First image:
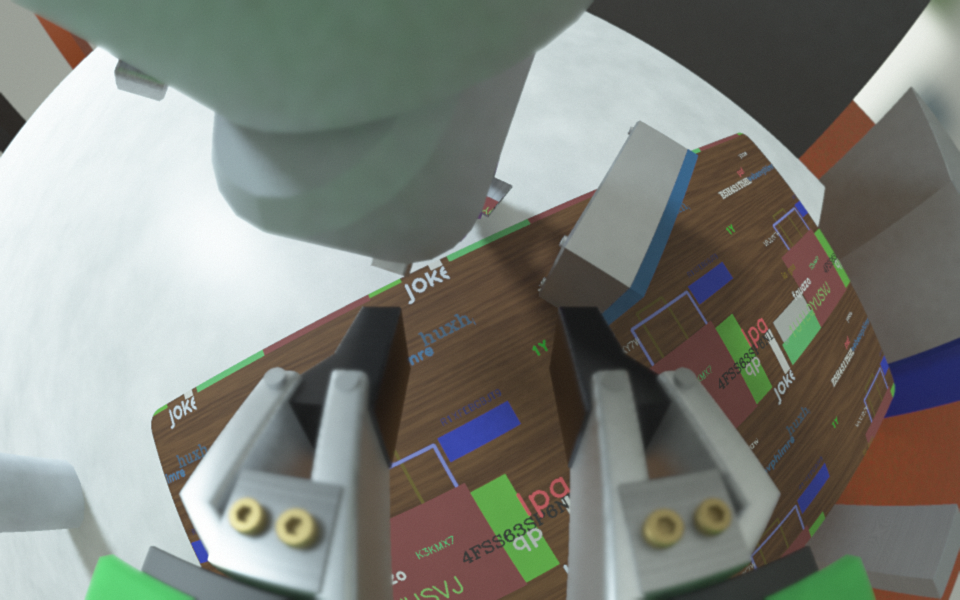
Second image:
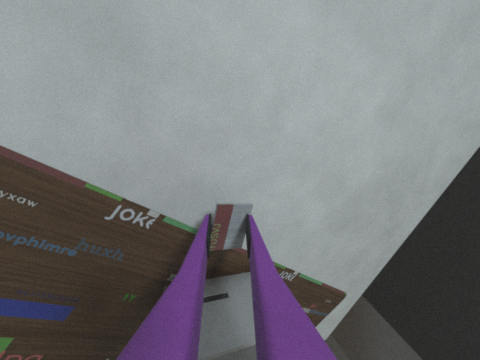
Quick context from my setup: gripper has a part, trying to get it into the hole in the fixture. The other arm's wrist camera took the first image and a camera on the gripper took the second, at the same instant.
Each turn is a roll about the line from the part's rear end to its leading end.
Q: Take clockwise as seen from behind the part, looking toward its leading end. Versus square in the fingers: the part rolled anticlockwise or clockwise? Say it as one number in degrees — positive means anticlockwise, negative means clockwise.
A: +24
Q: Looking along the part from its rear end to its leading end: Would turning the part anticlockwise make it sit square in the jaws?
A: No
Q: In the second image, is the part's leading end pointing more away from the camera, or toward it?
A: Away
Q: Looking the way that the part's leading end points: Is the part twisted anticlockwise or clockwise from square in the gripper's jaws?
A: Anticlockwise
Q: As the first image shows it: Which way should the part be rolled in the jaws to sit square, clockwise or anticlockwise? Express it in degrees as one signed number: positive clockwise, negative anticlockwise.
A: -24
